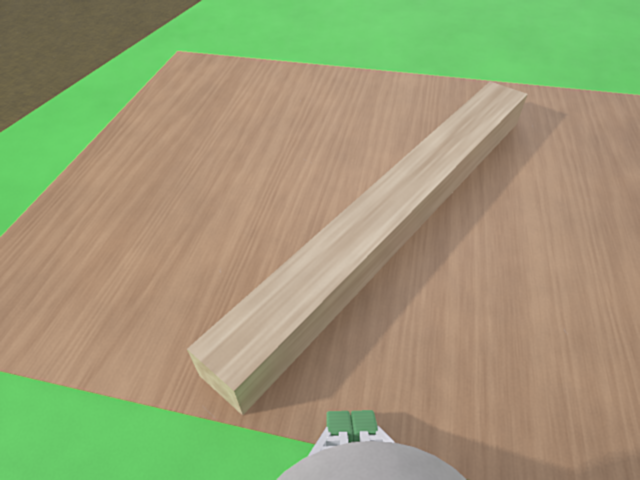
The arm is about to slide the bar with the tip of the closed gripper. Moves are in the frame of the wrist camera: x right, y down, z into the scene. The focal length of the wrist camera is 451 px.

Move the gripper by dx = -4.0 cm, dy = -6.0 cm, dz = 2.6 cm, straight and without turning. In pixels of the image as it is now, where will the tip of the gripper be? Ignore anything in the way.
[250, 251]

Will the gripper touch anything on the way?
Yes
